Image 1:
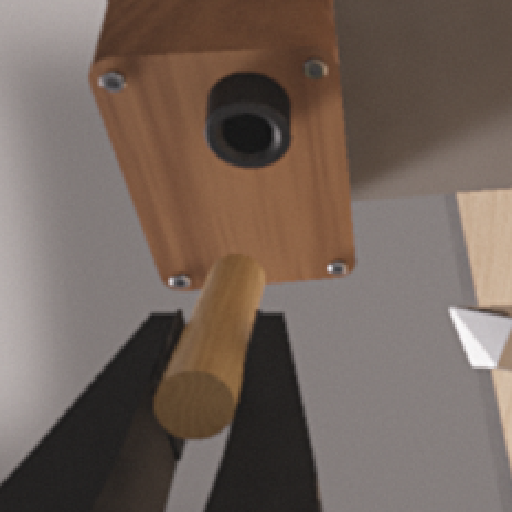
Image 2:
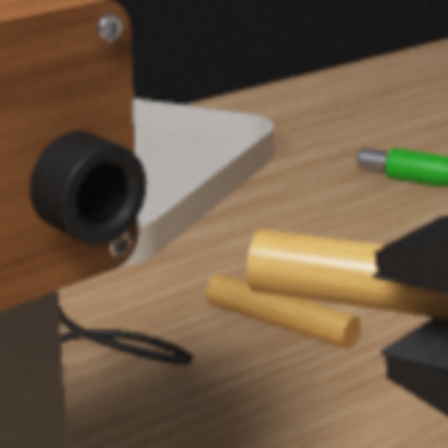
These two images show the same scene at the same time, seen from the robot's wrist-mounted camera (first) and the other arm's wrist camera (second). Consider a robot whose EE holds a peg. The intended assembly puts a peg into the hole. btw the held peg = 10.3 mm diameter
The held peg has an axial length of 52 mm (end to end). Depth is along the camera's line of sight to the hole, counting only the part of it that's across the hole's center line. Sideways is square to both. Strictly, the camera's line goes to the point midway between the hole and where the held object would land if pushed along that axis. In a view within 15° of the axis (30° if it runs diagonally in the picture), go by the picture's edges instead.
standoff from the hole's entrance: 43 mm
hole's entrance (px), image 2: (107, 195)
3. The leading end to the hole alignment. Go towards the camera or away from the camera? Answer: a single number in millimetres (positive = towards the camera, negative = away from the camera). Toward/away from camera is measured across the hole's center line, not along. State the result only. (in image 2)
-1
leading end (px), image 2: (257, 260)
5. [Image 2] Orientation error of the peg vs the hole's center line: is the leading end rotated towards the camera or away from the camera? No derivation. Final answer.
towards
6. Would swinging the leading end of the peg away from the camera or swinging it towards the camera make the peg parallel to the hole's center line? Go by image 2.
away
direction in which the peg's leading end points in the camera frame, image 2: [-0.95, -0.08, 0.31]
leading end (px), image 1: (237, 279)
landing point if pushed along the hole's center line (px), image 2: (106, 189)
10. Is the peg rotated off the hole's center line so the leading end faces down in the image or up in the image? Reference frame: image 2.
down
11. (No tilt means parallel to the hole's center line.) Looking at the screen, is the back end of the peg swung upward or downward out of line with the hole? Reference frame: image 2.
upward
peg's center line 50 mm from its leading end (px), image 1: (197, 398)
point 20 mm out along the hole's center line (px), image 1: (246, 197)
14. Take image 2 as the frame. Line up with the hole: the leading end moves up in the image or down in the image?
down
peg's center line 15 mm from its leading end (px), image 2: (345, 272)
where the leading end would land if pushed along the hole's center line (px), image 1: (243, 137)
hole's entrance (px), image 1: (248, 137)
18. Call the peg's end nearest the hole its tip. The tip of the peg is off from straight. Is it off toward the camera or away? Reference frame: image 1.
away
